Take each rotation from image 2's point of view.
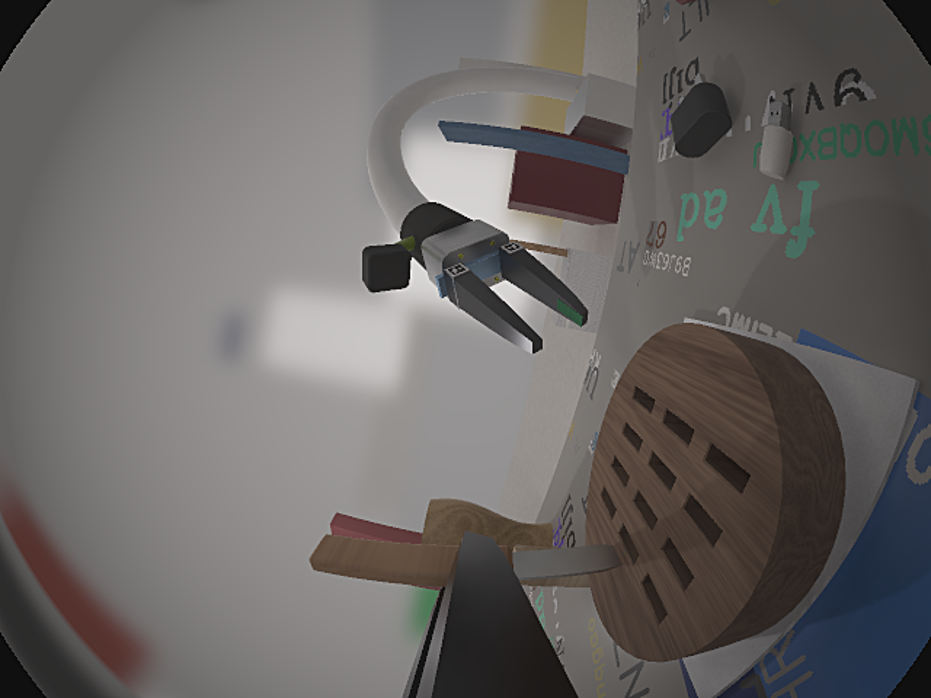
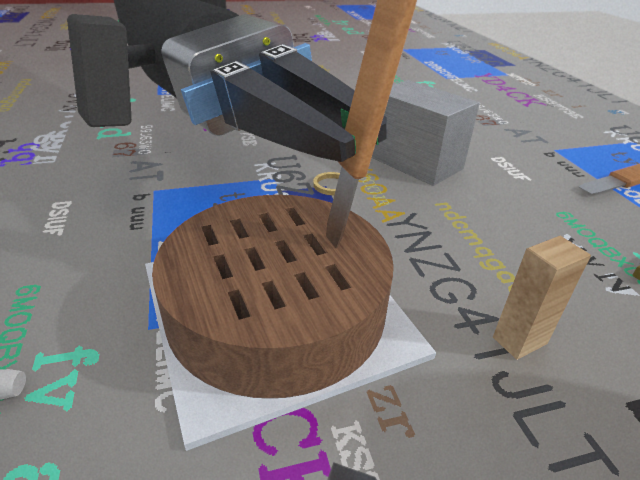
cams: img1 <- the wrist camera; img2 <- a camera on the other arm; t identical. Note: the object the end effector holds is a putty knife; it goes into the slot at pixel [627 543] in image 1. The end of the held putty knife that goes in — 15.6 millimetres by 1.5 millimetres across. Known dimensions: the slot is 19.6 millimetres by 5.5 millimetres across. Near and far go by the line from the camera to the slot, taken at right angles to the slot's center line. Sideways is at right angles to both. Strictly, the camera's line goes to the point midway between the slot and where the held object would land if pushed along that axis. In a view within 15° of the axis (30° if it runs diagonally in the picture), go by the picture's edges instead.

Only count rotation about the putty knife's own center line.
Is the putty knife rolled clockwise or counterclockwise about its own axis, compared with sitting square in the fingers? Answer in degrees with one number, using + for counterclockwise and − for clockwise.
-11
